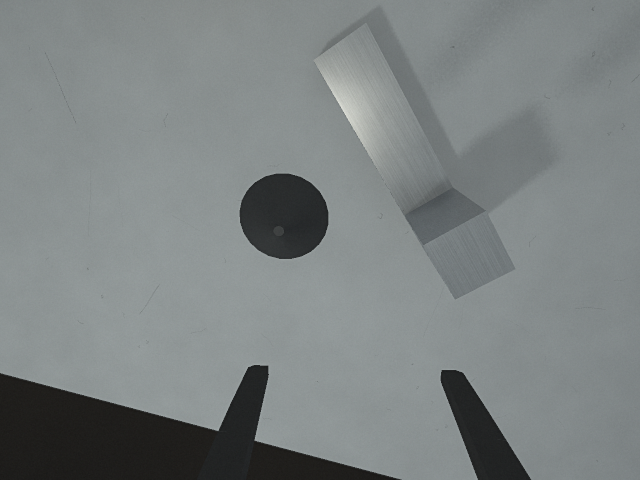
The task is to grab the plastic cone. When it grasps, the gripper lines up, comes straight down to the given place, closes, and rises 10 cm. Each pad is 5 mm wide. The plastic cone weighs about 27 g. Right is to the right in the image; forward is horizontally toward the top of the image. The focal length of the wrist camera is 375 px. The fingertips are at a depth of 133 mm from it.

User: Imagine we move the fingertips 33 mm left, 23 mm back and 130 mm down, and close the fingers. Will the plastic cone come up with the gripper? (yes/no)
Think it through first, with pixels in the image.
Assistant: Open fingertips: (252, 272) and (339, 274)
Their height above the table: 7 mm
Way in: clear.
Between the pads: nothing. They close 12 mm to the side of it.
Answer: no

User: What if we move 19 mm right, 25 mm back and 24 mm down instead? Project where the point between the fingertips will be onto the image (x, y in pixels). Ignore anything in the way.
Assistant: (393, 383)

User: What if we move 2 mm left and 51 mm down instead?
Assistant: (343, 300)
